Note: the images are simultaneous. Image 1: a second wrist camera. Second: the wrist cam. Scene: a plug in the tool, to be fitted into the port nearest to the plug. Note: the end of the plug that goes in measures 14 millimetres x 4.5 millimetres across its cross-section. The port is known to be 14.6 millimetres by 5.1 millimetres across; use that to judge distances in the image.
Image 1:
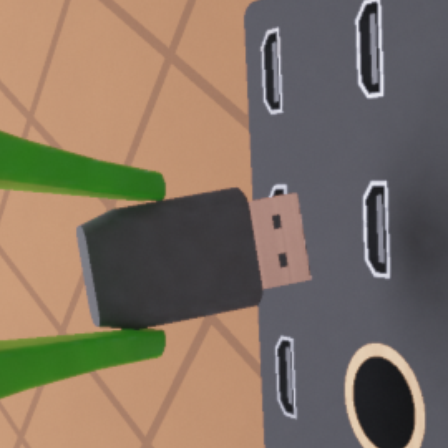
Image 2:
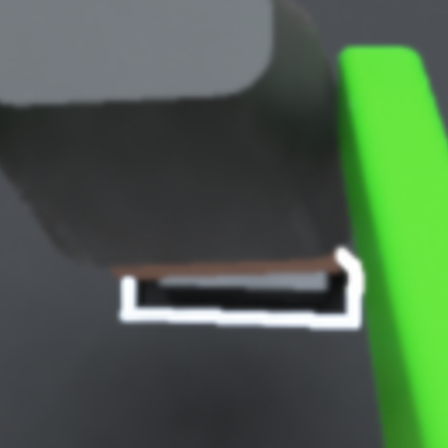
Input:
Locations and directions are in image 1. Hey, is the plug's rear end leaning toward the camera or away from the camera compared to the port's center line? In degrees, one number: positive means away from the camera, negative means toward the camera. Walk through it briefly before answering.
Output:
If it were straight, the plug would be seen about 57° from end-on
It's seen about 67° from end-on
Its rear end leans 67 - 57 = 10° away from the camera, so its tip points toward the camera
=> +10
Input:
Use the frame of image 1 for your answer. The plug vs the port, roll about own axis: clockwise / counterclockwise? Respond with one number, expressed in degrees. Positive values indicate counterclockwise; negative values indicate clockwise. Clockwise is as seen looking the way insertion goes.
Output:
+3
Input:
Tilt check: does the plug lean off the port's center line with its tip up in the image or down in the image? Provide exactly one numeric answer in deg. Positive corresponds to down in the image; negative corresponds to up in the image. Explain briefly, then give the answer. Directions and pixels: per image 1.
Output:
Tip at (299, 236)
30 mm back along its center line: (120, 270)
If it were straight, that would be at (128, 251)
The difference has a component of 18.1 px down in the image
At about 6.53 px/mm, that's 18.1 / 6.53 = 2.8 mm
Its rear end leans asin(2.8 / 30) = 5° that way, so its tip points up in the image
=> -5
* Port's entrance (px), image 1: (376, 229)
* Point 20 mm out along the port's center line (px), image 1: (272, 238)
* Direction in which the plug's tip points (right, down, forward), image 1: [0.97, -0.18, 0.17]
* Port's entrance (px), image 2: (241, 275)
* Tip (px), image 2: (228, 242)
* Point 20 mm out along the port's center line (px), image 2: (223, 233)
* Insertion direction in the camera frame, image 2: [0.11, 0.24, 0.96]
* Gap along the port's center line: 14.9 mm
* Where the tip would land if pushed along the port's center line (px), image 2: (242, 273)
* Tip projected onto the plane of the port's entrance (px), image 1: (375, 229)
